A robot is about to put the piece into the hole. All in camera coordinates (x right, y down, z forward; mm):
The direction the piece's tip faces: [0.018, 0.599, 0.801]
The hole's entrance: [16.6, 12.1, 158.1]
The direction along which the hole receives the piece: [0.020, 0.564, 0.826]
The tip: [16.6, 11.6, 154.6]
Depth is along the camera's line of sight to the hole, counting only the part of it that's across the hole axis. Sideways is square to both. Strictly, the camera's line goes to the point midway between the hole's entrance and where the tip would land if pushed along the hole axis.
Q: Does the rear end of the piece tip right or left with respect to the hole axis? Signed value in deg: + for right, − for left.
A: -0.4

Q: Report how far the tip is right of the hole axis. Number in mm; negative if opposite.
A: +0.3

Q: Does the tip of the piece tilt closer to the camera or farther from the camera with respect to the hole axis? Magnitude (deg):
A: closer, 2.4 degrees

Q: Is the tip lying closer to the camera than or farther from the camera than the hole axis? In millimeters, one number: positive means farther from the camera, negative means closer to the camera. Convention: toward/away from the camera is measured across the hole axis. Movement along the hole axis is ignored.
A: -1.5
